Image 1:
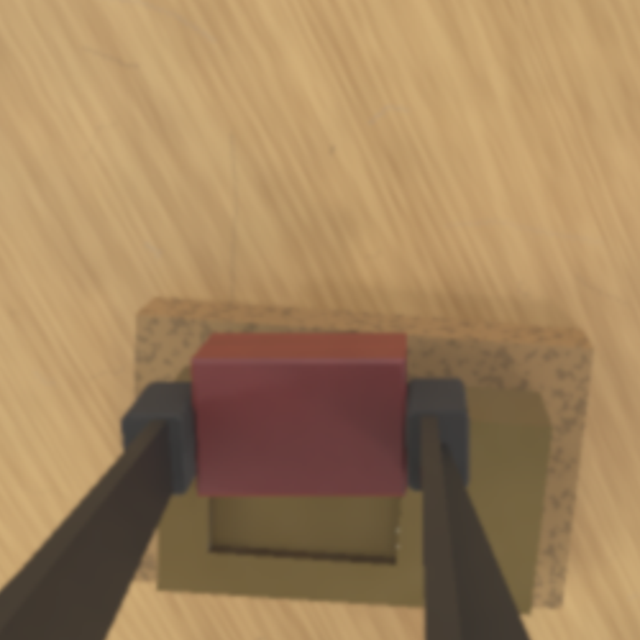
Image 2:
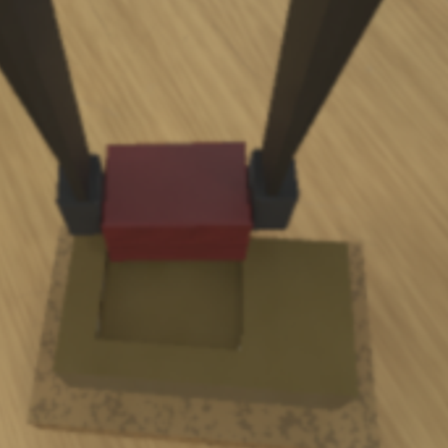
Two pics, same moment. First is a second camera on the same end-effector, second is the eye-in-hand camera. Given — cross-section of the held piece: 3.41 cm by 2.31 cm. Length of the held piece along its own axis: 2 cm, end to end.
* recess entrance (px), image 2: [170, 296]
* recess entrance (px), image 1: [305, 499]
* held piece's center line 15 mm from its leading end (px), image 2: [176, 192]
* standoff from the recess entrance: 0.07 cm
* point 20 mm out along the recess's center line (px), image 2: [168, 267]
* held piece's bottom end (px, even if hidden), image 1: [311, 395]
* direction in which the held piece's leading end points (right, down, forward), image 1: [-0.02, -0.21, 0.98]
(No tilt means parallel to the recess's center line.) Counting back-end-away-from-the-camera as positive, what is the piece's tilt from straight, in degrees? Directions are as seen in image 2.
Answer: 2 degrees
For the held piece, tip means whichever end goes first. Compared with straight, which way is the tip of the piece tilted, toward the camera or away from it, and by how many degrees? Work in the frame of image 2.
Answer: Toward the camera, 2°
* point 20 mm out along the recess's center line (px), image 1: [292, 548]
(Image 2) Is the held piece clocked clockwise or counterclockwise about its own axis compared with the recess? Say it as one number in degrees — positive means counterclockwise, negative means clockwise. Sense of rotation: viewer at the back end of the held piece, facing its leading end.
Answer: 4
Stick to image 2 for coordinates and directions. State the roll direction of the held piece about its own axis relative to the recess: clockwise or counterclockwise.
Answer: counterclockwise
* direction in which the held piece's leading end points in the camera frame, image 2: [0.07, 0.49, 0.87]
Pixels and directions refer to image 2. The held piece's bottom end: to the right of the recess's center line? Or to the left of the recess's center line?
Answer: right
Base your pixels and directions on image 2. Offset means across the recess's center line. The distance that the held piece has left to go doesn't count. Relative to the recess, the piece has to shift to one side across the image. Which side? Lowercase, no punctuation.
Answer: left
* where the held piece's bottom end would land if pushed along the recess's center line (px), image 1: [312, 394]
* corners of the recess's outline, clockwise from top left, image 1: [211, 430], [405, 444], [396, 565], [207, 553]
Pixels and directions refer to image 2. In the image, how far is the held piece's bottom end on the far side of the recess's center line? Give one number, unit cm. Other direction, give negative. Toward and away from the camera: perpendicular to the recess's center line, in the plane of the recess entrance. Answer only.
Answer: 2.02
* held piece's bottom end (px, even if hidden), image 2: [177, 221]
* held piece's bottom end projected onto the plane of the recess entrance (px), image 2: [177, 222]
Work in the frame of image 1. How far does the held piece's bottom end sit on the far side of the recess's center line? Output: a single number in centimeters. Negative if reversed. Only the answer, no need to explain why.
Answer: -1.99
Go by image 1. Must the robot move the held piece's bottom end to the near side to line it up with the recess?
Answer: no
